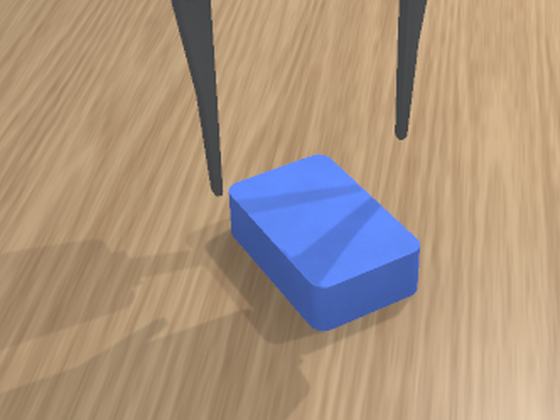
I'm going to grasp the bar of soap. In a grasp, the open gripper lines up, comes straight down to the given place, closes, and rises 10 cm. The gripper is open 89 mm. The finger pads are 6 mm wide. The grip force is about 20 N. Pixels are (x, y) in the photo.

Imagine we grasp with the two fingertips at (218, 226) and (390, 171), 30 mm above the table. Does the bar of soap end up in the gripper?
No
